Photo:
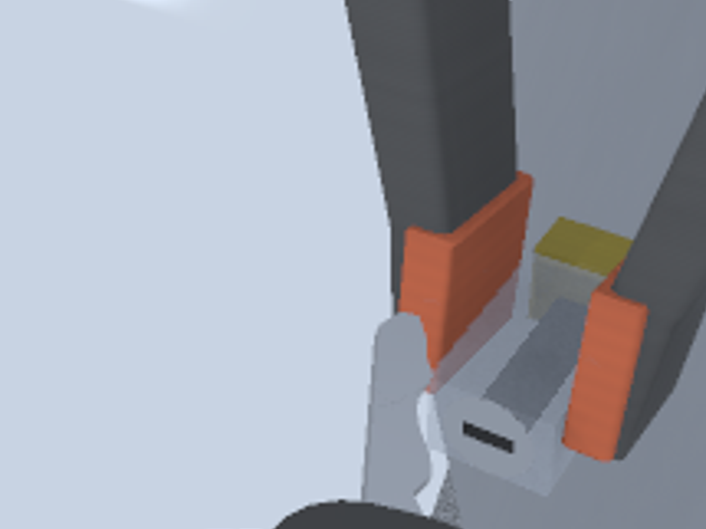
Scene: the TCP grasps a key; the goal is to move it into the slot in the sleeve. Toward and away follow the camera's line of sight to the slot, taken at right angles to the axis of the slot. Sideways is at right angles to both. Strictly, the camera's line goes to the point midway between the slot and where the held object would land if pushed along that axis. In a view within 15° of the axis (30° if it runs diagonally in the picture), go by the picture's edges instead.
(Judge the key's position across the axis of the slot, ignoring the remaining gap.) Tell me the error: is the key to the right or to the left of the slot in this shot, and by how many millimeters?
To the left, 15.7 millimeters

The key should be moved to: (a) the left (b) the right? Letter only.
b

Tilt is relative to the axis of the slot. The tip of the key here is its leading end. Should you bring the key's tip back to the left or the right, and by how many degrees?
The right, 25.0°

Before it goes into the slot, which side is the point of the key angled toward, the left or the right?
It's angled toward the left.

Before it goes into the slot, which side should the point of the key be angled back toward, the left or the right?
It should be angled back toward the right.

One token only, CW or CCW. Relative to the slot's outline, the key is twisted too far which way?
CW

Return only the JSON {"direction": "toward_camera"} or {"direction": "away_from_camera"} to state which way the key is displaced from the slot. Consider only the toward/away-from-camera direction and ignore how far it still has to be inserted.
{"direction": "toward_camera"}
